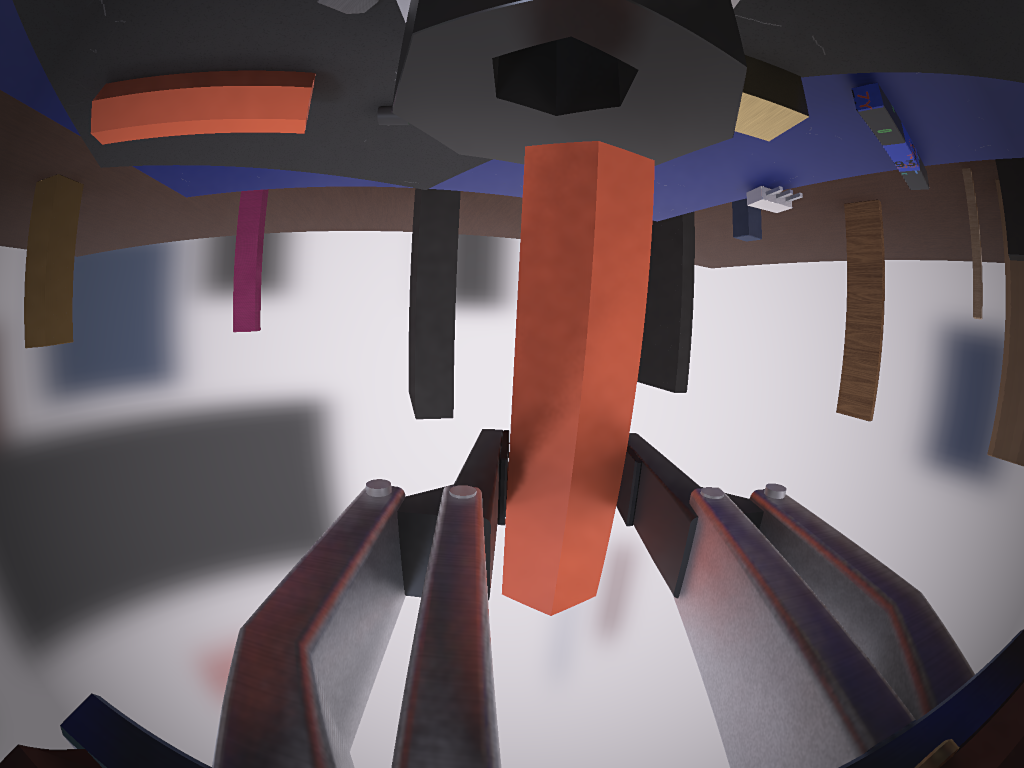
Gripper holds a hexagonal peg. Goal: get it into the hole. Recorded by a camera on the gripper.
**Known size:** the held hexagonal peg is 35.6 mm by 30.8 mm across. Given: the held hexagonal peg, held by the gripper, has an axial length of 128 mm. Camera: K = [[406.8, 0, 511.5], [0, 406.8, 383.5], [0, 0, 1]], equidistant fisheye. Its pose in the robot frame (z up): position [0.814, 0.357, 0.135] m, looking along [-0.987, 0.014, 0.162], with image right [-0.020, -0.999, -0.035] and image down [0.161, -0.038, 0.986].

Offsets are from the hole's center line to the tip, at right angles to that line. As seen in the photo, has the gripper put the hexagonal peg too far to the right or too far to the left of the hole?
It has put it too far to the right.
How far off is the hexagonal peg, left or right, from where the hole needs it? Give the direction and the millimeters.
5.8 mm right
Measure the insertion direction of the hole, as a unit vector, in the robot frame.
[0.00, 0.00, -1.00]
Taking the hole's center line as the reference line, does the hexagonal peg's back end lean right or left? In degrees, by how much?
2° left
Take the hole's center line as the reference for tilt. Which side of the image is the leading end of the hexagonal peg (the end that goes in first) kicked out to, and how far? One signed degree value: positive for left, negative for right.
-2°
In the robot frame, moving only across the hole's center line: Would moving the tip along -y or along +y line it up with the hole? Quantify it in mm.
6.3 mm +y
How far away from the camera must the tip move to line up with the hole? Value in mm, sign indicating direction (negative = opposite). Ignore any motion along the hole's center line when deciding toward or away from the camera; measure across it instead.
-4.2
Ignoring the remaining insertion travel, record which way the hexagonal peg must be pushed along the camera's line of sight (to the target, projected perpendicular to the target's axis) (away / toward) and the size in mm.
Toward, 4.2 mm
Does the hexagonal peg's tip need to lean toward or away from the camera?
It needs to lean away from the camera.
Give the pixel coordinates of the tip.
(585, 161)
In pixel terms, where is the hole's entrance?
(562, 82)
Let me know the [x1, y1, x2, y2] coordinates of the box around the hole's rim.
[492, 38, 636, 114]
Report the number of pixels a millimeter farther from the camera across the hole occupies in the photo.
2.0
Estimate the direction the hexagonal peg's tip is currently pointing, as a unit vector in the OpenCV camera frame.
[0.05, -0.96, -0.28]
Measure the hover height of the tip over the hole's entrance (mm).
22.0
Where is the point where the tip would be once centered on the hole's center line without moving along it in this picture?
(562, 153)
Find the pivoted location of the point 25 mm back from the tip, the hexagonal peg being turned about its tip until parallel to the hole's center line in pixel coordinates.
(584, 254)
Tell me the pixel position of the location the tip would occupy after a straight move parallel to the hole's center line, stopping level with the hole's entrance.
(585, 90)
